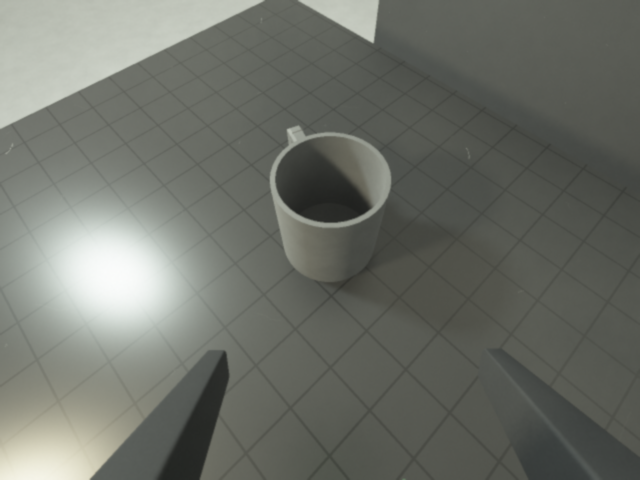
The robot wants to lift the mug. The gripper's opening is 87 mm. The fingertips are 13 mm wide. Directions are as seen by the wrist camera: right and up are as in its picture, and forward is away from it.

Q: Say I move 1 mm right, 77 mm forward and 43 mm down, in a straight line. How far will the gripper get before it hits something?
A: All the way

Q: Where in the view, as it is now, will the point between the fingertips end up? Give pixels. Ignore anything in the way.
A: (342, 389)

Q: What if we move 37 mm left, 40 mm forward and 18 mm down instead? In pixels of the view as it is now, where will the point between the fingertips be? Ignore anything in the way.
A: (264, 371)
